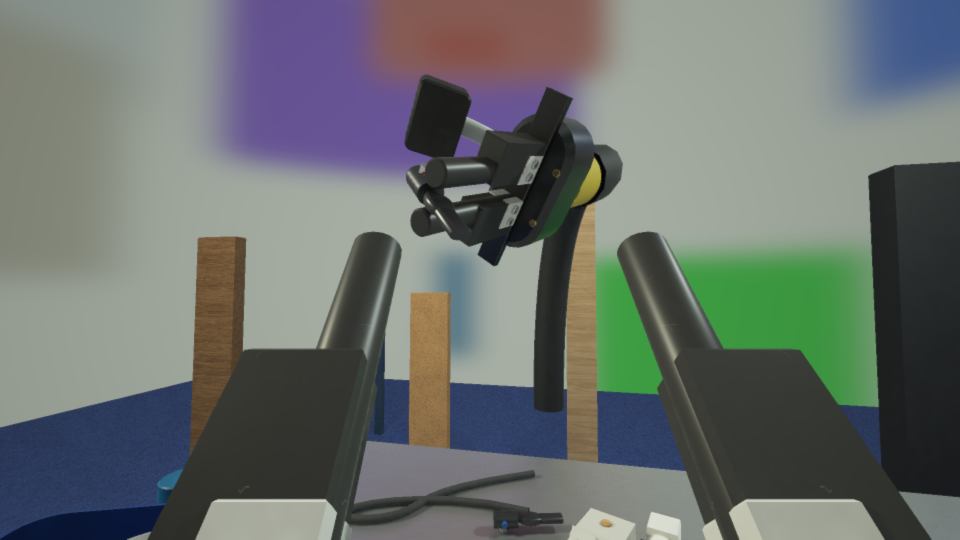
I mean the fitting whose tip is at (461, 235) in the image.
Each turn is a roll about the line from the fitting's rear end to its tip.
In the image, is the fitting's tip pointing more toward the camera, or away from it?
Toward
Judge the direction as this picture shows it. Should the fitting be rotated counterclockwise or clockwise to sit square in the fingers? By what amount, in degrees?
1° counterclockwise
